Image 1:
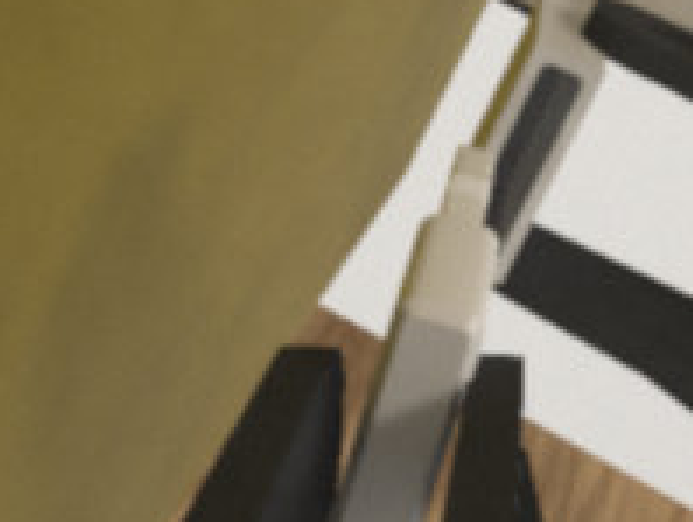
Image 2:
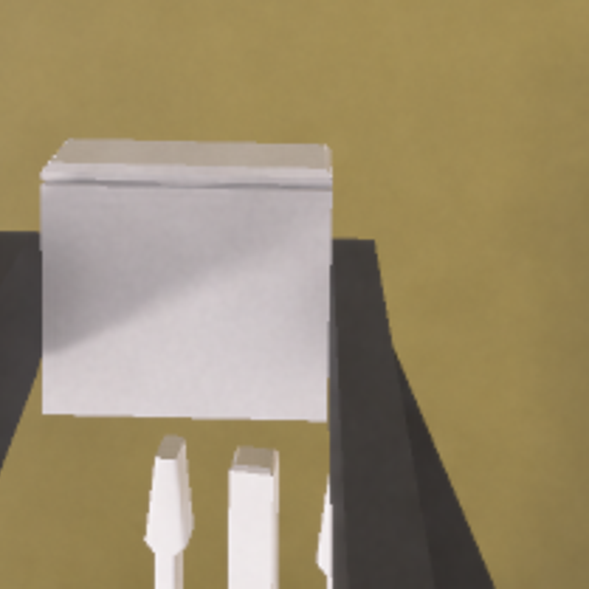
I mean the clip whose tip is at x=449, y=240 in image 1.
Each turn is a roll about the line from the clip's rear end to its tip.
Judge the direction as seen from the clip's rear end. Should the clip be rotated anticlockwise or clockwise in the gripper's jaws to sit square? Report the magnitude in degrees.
15° anticlockwise

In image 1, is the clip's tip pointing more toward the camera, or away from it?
away

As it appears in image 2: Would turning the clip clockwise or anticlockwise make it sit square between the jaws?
clockwise

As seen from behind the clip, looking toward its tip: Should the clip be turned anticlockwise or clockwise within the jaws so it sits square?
anticlockwise

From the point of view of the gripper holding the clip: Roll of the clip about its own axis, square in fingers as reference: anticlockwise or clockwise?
clockwise
